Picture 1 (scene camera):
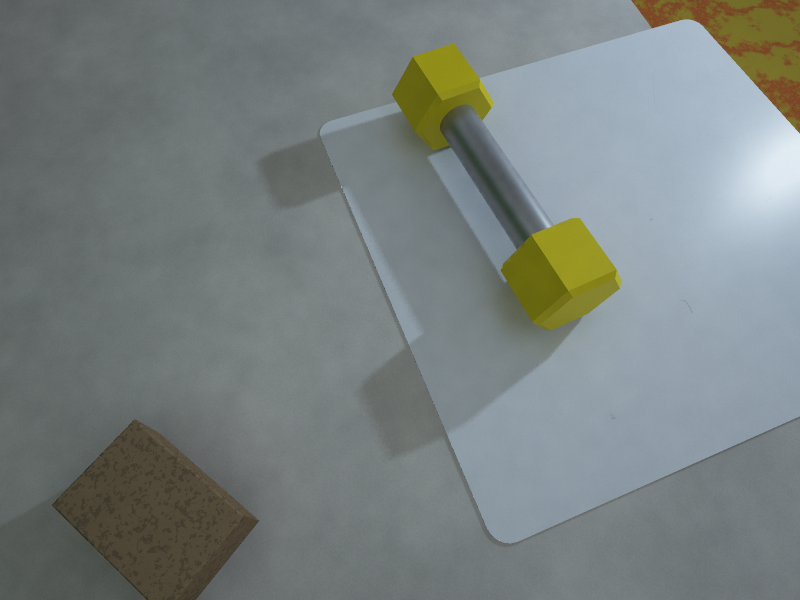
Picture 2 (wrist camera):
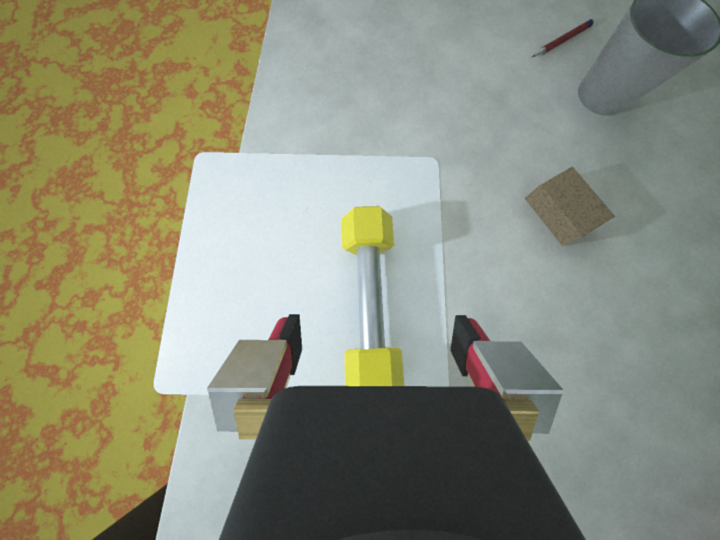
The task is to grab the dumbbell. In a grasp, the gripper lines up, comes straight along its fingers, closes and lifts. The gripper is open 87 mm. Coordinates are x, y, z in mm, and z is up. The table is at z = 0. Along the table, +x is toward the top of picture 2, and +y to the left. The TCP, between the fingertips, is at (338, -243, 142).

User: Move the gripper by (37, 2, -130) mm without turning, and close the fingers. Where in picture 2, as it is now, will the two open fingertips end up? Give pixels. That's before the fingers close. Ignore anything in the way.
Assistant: (325, 299) and (408, 300)

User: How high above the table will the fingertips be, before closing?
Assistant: 12 mm

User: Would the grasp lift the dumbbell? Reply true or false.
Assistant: true

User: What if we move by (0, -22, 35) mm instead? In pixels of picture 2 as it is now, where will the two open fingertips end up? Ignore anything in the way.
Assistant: (334, 329) and (525, 331)

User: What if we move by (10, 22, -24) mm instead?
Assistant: (276, 317) and (407, 318)
